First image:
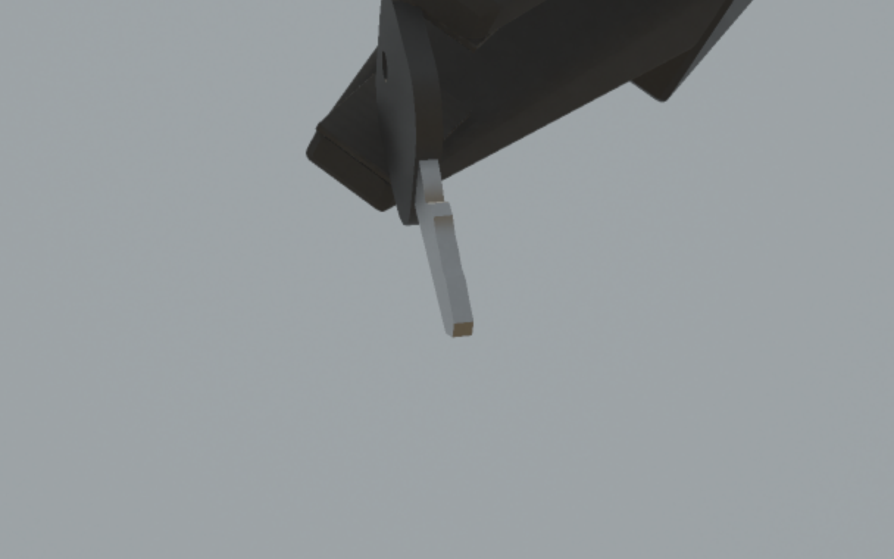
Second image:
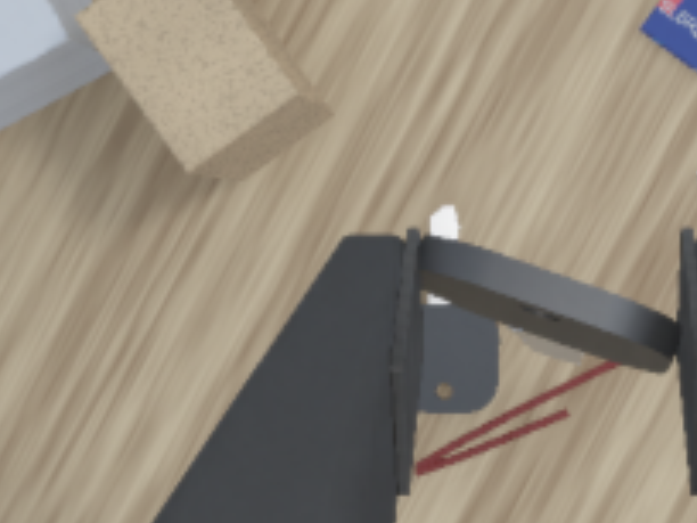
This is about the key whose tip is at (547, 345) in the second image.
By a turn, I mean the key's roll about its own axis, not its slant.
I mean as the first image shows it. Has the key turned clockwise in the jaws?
no
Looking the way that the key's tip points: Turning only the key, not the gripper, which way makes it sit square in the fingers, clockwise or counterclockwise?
counterclockwise
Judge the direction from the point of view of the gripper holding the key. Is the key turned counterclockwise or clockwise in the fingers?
clockwise
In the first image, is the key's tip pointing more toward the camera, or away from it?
toward
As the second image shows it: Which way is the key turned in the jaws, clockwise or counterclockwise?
clockwise
